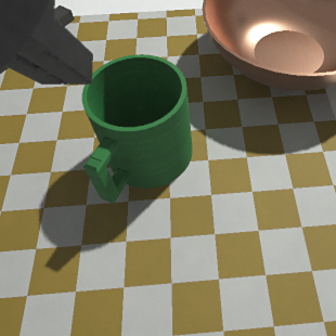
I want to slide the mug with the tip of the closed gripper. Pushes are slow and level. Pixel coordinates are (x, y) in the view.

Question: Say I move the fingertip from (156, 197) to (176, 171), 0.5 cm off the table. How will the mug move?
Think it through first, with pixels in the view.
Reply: In the view, it goes mostly up.
The center of mass is at (141, 133). Projected to the push's height, it's at (146, 153).
The push's line passes right of the center of mass.
Pushing up, right of the center of mass, turns it counterclockwise.
Answer: It slides, and turns counterclockwise by about 20° (seen from above).
